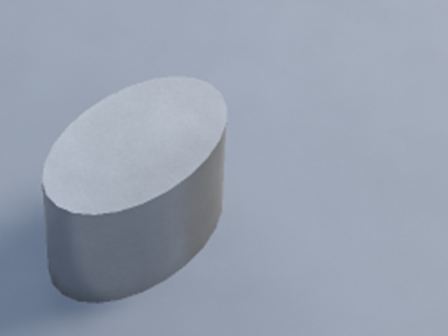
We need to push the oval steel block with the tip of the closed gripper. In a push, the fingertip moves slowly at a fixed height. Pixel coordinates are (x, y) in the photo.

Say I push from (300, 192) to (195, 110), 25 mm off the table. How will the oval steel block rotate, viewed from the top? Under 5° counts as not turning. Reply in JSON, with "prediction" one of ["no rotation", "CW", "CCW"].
{"prediction": "CCW"}

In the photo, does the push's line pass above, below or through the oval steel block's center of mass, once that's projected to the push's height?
Above it

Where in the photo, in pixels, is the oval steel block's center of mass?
(137, 188)
